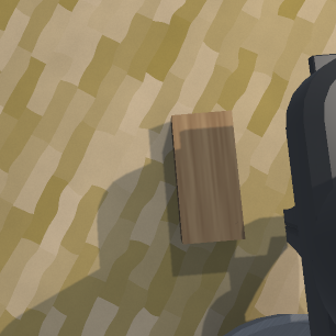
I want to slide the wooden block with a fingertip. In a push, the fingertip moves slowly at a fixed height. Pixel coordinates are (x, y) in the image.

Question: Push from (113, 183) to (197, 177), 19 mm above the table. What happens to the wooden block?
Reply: It slides along with almost no turn.
